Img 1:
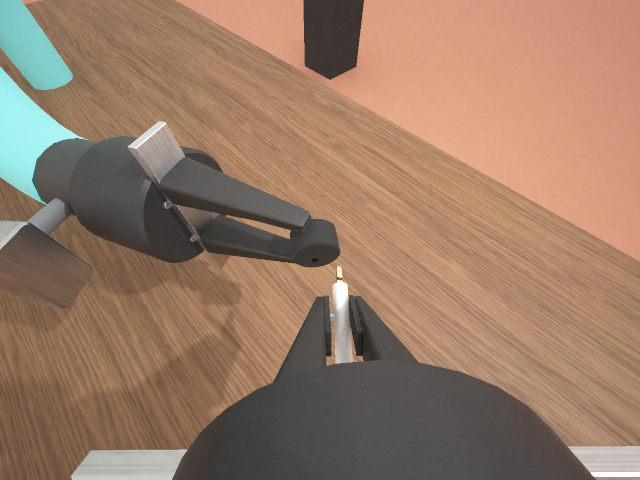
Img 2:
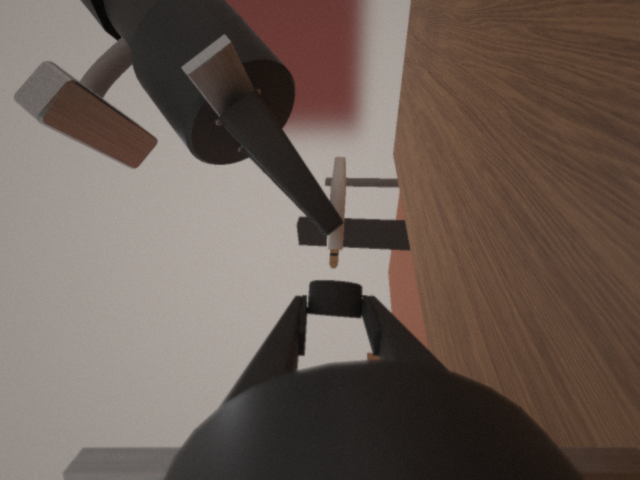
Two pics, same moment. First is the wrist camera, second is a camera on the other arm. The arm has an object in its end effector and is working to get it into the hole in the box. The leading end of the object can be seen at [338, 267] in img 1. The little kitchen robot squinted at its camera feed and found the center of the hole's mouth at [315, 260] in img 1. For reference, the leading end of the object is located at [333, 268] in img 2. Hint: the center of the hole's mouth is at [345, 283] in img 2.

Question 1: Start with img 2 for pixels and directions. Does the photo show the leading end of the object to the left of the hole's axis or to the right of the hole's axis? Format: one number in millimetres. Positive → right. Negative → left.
-6.6

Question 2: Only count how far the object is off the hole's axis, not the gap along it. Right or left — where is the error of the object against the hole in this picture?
Left
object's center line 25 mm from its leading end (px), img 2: [336, 224]
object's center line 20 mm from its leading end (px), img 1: [340, 303]
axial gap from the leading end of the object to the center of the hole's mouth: 9.4 mm

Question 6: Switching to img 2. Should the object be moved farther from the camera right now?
No

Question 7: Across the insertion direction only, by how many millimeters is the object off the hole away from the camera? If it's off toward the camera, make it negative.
+11.7 mm

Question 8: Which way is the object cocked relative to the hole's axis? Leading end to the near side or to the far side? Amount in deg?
8 degrees to the far side

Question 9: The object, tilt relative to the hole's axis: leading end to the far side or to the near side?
far side

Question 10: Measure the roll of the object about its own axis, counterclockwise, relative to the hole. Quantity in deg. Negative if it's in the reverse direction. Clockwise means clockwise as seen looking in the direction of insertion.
3
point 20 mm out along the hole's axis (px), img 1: [320, 293]
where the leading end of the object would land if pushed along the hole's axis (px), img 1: [335, 252]
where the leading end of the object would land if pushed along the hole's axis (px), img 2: [332, 285]
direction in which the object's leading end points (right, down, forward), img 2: [-0.07, 0.99, -0.15]
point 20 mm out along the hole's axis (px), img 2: [347, 245]
